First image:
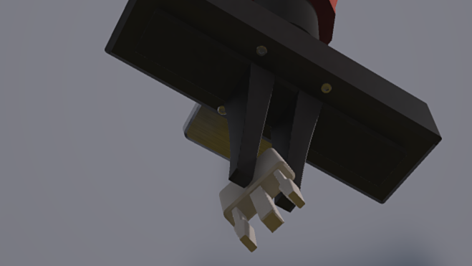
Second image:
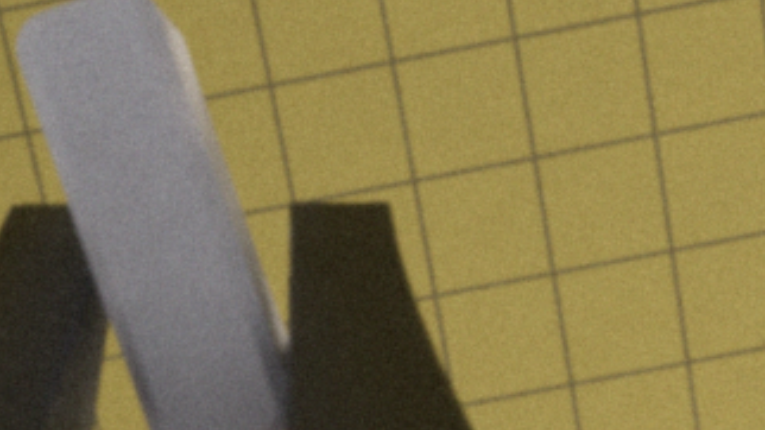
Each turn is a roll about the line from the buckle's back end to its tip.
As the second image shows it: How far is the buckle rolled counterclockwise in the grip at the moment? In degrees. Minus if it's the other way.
18.7
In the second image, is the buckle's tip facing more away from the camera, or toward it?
away
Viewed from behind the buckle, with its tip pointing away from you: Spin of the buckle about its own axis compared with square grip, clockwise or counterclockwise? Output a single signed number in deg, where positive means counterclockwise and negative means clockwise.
18.7
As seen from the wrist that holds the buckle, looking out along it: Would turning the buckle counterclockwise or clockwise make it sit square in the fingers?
clockwise
